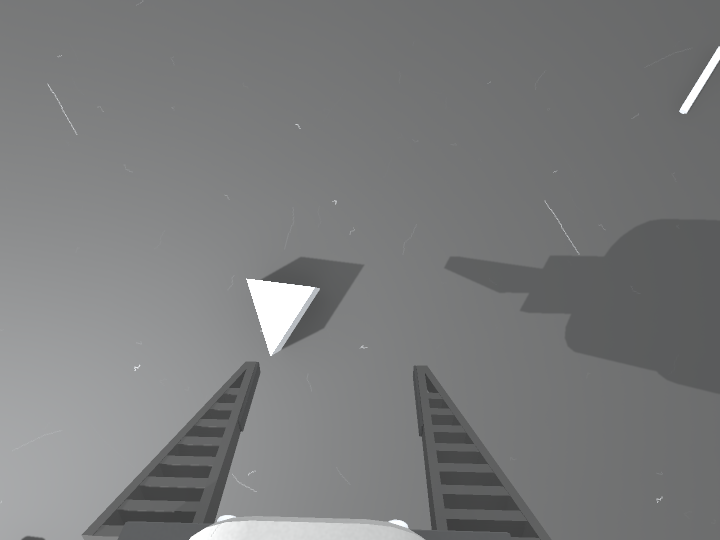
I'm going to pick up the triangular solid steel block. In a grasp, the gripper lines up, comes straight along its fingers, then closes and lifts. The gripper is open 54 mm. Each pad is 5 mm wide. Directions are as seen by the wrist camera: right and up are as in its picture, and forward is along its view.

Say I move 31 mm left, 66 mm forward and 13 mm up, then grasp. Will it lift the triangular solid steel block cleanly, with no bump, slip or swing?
Yes

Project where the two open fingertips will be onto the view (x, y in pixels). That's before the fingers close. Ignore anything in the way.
(227, 313) and (335, 315)

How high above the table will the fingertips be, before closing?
21 mm

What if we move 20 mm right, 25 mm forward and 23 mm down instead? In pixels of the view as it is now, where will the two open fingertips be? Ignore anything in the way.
(323, 410) and (456, 413)

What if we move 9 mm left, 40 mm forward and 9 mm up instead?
(259, 327) and (381, 330)

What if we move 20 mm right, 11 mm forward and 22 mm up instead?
(318, 302) and (462, 305)

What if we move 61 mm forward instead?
(287, 341) and (398, 343)
